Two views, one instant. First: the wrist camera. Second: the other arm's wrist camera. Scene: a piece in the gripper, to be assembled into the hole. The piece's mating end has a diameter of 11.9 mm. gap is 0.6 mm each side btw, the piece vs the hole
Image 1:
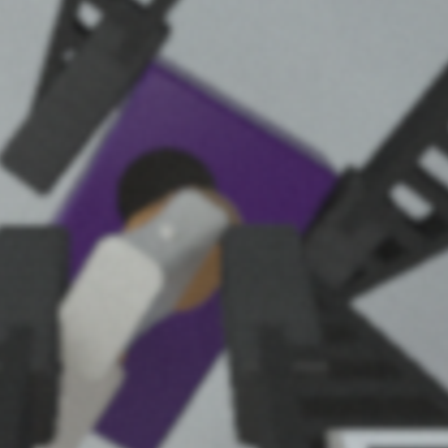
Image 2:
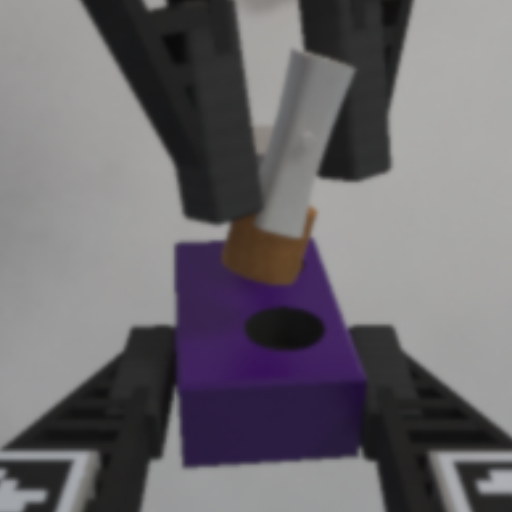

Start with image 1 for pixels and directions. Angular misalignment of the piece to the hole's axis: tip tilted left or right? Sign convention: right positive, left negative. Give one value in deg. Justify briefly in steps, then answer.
Tip at x=198, y=236
30 mm back along its center line: x=107, y=305
If it were straight, that would be at x=212, y=314
The difference has a component of 104.0 px left
At about 10.45 px/mm, that's 104.0 / 10.45 = 10.0 mm
Its tail end leans asin(10.0 / 30) = 19° that way, so its tip points right
Final answer: 19

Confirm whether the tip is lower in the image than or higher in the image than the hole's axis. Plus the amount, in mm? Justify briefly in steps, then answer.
Tip at x=198, y=236, hole at x=166, y=197
Gap along the axis ≈ 10.6 mm
Pushed straight in, it lands at x=195, y=216
Its miss has a component of 18.4 px down in the image
Scale that way ≈ 7.69 px/mm
Offset = 18.4 / 7.69 = 2.4 mm
Final answer: 2.4 mm lower

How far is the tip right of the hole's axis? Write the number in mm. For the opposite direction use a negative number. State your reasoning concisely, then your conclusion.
Tip at x=198, y=236, hole at x=166, y=197
Gap along the axis ≈ 10.6 mm
Pushed straight in, it lands at x=195, y=216
Its miss has a component of 28.5 px right
Scale that way ≈ 7.89 px/mm
Offset = 28.5 / 7.89 = 3.6 mm
Final answer: 3.6
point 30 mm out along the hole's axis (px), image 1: x=171, y=260
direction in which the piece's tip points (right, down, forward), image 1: [0.34, -0.21, 0.92]
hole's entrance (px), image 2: x=284, y=328
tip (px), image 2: x=258, y=270
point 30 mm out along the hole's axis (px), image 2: x=290, y=145
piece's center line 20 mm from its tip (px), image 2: x=297, y=140
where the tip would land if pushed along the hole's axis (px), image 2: x=257, y=328
